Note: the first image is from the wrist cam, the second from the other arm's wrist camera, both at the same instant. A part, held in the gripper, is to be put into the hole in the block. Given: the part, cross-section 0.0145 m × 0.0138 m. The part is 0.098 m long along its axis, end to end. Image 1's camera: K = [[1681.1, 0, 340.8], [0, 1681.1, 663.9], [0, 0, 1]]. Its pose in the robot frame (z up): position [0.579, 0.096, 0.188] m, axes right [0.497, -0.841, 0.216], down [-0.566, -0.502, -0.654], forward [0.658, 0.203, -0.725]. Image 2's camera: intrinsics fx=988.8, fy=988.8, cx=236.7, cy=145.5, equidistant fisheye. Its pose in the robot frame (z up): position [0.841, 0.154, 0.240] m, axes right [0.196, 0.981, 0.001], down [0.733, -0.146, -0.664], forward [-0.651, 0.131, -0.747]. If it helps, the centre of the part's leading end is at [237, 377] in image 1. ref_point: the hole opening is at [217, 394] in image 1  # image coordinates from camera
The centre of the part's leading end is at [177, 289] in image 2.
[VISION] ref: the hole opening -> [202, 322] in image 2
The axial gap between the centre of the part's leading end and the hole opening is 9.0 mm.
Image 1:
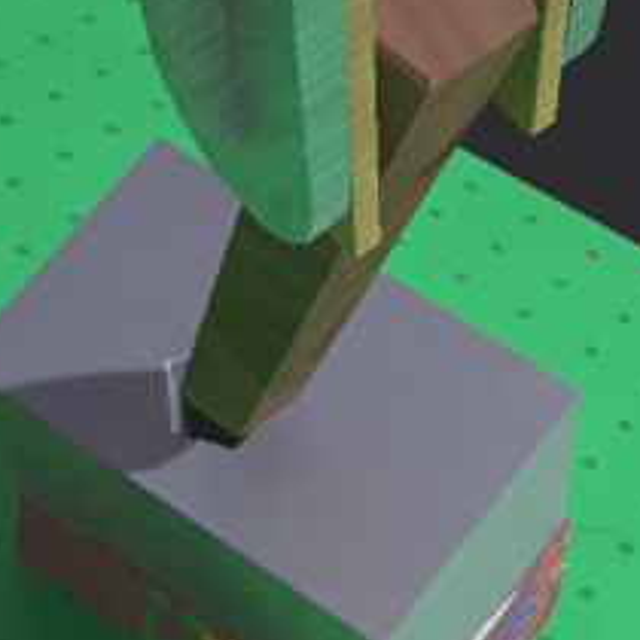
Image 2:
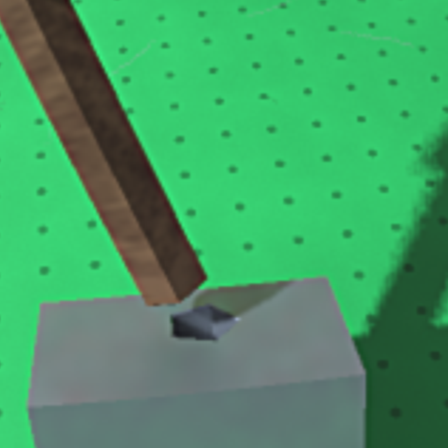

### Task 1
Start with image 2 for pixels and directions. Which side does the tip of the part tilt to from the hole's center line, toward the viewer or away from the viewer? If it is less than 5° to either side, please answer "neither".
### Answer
neither
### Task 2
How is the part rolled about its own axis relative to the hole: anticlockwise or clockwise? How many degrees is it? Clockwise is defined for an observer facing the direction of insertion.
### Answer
clockwise, 15°
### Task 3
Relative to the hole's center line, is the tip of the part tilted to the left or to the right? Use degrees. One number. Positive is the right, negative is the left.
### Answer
20
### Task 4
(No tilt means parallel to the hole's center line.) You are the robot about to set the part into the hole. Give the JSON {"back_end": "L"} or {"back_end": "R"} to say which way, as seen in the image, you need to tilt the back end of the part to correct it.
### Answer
{"back_end": "R"}
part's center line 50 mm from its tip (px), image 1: [304, 233]
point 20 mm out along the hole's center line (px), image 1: [193, 308]
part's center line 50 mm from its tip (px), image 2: [73, 84]
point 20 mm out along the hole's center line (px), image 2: [195, 242]
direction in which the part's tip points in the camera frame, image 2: [0.40, 0.86, 0.32]
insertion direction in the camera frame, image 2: [0.05, 0.93, 0.37]
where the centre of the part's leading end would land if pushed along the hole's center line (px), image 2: [180, 324]
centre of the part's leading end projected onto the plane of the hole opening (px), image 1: [246, 413]
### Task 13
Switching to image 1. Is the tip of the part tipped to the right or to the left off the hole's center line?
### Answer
left
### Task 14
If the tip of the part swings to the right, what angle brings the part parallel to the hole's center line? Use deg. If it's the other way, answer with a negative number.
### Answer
10
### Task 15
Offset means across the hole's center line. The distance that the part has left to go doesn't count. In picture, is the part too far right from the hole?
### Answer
Yes
